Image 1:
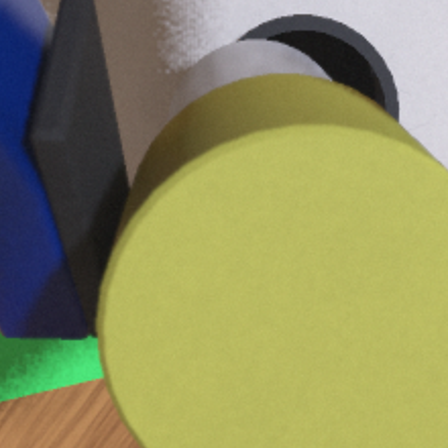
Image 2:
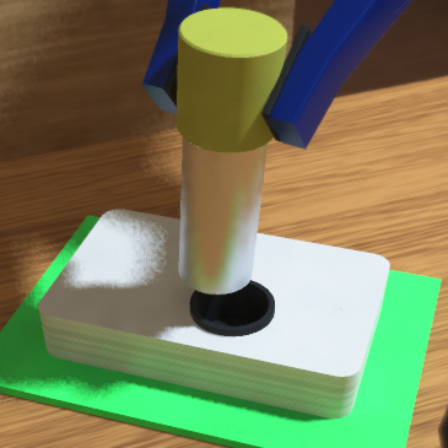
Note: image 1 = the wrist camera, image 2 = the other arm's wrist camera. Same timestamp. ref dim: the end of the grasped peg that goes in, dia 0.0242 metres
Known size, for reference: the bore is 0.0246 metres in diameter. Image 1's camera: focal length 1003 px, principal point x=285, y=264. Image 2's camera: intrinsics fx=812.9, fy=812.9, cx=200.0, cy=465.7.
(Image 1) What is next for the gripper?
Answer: Swing the grasped peg's rear end 3.5° to the left, pivoting on its tip. Shift the grasped peg 7 mm to the right. Then push it straight in.
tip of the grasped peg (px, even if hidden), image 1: x=255, y=126
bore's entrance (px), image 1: x=302, y=115
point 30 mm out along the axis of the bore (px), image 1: x=310, y=157
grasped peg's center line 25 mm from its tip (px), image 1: x=265, y=165
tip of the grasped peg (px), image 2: x=215, y=275
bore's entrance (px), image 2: x=232, y=302
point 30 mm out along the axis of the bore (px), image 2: x=235, y=223
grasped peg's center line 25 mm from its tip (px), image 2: x=220, y=208
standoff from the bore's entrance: 9 mm
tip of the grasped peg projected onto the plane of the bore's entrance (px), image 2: x=214, y=296
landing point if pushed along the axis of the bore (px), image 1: x=256, y=116
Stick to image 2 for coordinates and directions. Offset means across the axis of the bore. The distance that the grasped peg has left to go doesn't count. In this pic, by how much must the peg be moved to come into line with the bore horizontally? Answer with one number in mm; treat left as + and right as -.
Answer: -6 mm
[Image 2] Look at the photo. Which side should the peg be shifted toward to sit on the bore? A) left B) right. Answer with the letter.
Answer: B
